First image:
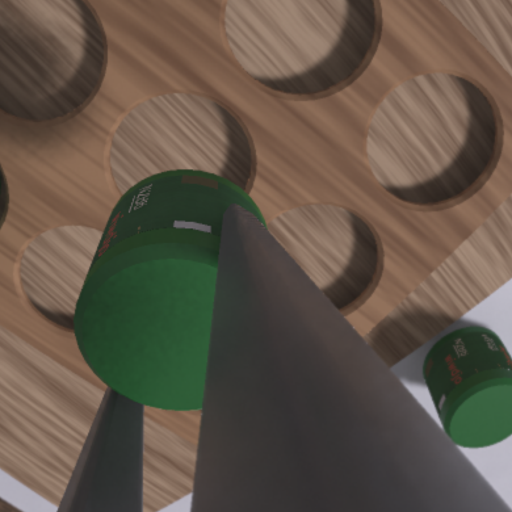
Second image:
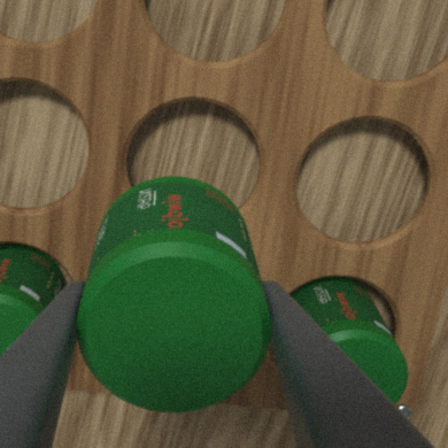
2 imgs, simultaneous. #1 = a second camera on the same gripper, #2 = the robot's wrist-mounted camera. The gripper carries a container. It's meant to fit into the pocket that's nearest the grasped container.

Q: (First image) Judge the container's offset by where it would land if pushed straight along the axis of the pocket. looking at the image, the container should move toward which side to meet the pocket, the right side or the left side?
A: the left side

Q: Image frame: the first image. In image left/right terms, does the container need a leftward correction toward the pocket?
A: Yes

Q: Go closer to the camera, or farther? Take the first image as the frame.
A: Farther.
